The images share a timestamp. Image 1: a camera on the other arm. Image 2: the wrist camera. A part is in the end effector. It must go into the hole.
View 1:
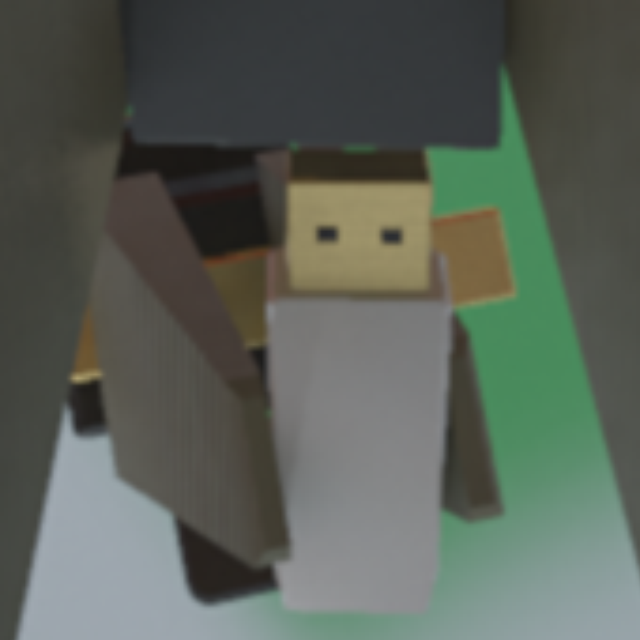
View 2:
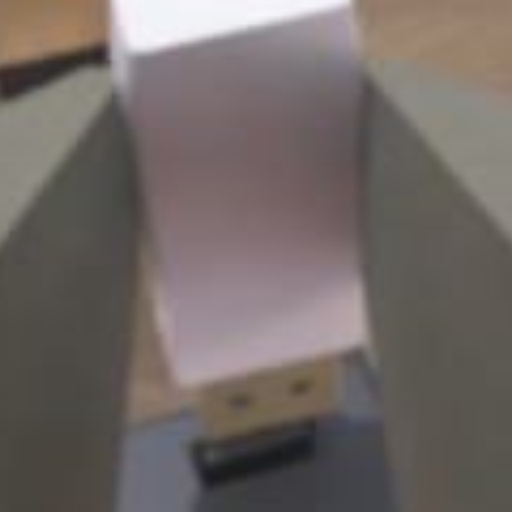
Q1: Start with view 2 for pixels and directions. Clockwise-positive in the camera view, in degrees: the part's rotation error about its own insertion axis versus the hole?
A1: 5°
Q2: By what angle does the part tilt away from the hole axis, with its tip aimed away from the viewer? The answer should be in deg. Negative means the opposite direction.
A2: 0
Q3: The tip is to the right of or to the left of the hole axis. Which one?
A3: Right
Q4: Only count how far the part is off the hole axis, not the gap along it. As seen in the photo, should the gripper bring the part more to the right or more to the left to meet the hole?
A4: It should bring it more to the left.
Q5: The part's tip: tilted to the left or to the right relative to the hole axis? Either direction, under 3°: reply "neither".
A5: neither
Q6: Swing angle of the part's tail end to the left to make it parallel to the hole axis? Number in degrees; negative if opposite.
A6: -2
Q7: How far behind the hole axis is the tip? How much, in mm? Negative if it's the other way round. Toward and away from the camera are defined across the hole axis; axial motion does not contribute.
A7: 2
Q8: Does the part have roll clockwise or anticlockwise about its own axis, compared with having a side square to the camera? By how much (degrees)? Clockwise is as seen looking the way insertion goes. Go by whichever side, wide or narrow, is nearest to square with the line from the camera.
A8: Anticlockwise, 10°
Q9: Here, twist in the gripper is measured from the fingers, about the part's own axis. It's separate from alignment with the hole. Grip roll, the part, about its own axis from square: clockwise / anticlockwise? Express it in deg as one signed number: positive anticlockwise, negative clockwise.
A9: 13
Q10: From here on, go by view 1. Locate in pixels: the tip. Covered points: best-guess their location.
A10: [358, 164]
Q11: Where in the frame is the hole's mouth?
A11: [343, 107]
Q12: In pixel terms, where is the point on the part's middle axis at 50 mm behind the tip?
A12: [354, 563]
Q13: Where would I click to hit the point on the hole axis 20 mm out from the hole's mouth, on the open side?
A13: [350, 288]
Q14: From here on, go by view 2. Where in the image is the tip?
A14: [266, 404]
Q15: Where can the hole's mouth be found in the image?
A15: [259, 446]
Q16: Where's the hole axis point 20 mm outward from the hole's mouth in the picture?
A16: [256, 328]
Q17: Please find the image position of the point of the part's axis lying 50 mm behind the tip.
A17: [232, 24]
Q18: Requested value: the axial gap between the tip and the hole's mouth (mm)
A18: 5 mm
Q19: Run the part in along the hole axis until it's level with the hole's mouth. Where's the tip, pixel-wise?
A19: [267, 431]
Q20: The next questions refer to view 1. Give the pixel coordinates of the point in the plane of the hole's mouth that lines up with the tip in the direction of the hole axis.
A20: [357, 116]
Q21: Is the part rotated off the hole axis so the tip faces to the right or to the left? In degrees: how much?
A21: Right, 2°
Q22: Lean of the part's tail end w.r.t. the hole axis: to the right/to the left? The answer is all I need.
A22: Left
